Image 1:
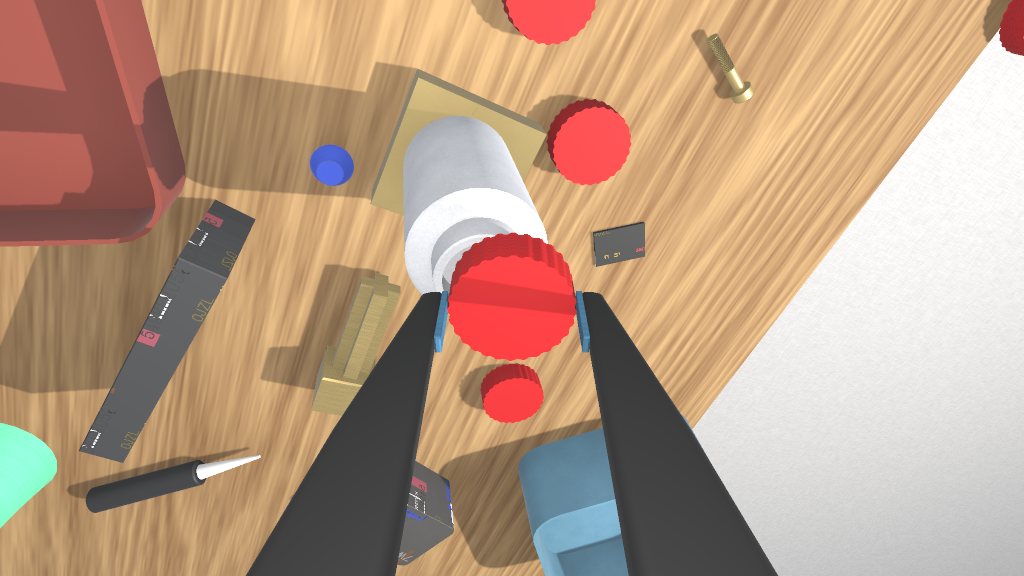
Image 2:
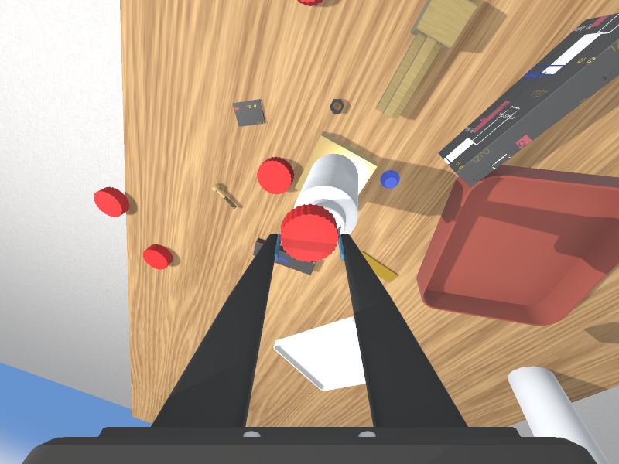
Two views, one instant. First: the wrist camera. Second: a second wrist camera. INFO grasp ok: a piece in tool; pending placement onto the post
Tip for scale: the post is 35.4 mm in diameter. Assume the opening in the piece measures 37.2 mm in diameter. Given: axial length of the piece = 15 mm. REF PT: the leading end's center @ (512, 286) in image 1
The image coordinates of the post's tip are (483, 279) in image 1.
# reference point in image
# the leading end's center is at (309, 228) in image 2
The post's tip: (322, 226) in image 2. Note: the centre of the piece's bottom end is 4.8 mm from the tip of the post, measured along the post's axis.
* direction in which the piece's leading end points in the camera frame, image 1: [0.00, -0.55, 0.83]
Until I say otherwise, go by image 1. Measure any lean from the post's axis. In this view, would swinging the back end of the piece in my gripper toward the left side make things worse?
Yes
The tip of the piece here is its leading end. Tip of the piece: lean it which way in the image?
Left
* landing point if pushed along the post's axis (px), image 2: (310, 225)
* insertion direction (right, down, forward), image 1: [-0.16, -0.54, 0.82]
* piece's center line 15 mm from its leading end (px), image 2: (309, 239)
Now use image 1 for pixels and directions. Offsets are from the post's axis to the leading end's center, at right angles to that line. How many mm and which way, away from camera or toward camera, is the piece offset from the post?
3 mm away from the camera.
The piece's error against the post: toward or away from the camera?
Away
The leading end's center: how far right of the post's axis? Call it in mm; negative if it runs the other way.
9
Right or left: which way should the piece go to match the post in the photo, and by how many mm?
Left, 9 mm
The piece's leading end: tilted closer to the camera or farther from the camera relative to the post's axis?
farther
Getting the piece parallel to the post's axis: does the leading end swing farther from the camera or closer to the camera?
closer
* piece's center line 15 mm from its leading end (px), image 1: (512, 311)
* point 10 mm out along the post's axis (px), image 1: (486, 295)
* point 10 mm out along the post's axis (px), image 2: (320, 233)
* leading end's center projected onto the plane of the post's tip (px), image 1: (509, 278)
